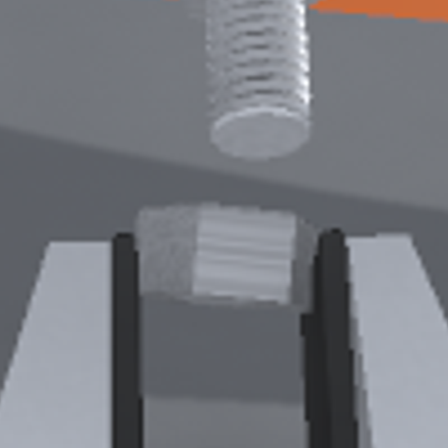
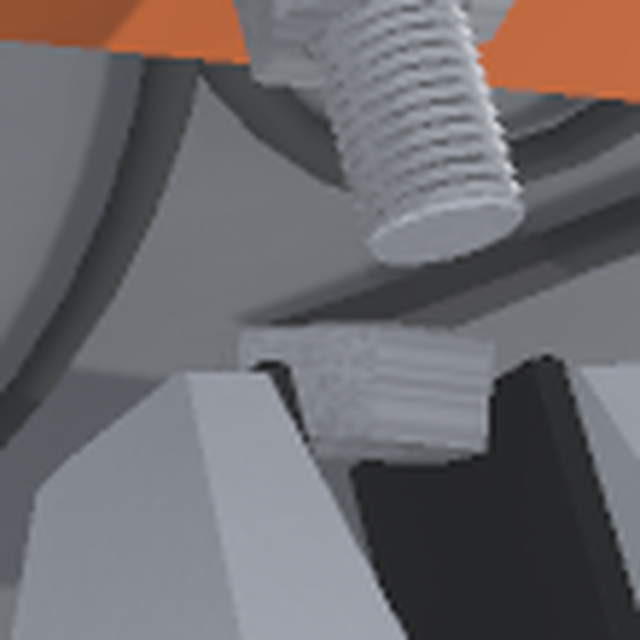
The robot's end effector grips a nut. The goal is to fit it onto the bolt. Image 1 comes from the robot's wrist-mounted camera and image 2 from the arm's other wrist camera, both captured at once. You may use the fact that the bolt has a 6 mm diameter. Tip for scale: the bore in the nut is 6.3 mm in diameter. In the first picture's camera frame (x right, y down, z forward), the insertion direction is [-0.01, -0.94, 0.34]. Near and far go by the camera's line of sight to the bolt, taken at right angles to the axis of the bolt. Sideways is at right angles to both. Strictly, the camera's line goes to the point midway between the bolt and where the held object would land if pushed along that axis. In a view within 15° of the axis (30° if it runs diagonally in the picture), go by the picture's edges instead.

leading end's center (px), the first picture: [230, 216]
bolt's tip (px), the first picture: [260, 136]
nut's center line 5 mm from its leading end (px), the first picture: [222, 299]
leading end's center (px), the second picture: [348, 339]
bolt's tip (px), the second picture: [444, 235]
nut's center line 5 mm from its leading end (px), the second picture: [340, 447]
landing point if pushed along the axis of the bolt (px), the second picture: [336, 290]
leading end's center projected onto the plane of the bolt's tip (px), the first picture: [228, 178]
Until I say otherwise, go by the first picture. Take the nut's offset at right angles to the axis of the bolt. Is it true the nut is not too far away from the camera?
No
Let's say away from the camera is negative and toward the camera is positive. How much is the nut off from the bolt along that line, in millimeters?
-5 mm
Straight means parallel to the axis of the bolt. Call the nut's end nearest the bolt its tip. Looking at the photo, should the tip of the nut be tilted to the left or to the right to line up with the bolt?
To the left.
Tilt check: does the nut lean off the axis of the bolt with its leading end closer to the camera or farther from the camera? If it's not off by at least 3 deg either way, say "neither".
closer
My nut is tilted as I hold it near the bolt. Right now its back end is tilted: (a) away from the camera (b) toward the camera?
a
